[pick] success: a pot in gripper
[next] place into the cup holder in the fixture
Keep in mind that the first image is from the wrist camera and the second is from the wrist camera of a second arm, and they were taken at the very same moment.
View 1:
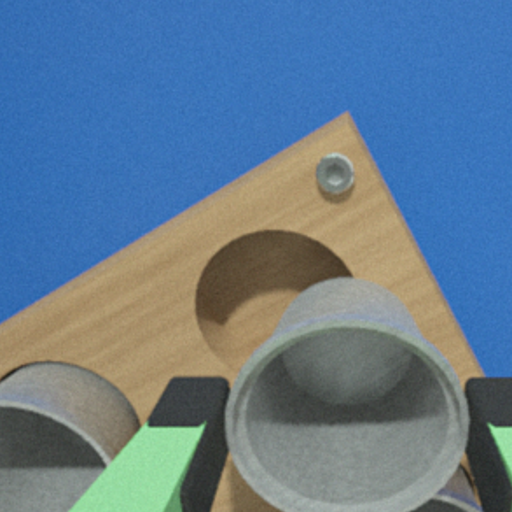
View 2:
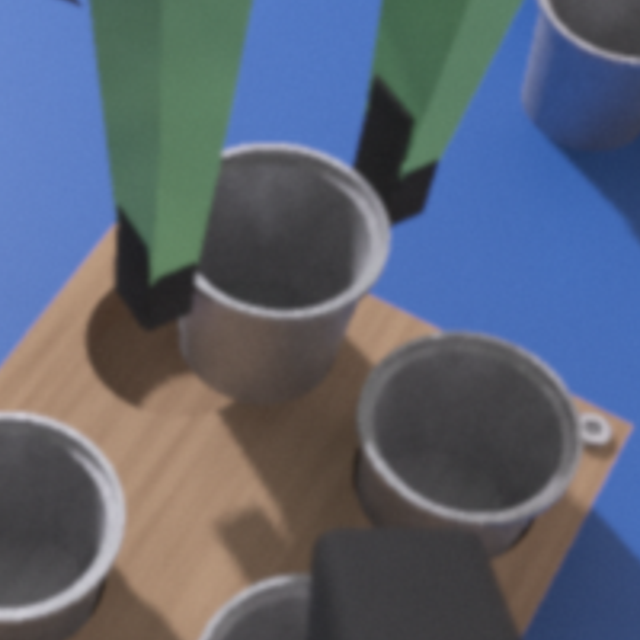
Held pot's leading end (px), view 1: (347, 345)
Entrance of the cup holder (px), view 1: (278, 312)
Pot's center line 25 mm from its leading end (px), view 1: (347, 417)
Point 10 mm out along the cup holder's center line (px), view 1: (272, 335)
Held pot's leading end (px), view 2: (258, 339)
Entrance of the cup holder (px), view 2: (175, 340)
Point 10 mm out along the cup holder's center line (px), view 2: (179, 305)
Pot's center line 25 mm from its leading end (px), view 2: (275, 244)
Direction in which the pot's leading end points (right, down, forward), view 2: [-0.04, 0.52, 0.85]
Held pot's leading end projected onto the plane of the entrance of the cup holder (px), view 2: (258, 340)
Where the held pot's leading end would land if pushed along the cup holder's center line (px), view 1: (347, 344)
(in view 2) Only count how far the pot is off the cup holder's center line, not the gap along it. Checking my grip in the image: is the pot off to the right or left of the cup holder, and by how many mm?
Right, 14 mm
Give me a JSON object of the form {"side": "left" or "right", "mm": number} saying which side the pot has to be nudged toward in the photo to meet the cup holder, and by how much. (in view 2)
{"side": "left", "mm": 14}
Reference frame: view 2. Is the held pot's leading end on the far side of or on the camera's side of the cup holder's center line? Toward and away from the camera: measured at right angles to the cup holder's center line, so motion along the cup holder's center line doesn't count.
Far side
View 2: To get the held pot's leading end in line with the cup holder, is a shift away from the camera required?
No
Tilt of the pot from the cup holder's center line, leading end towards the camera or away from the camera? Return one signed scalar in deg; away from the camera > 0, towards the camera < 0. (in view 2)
-1
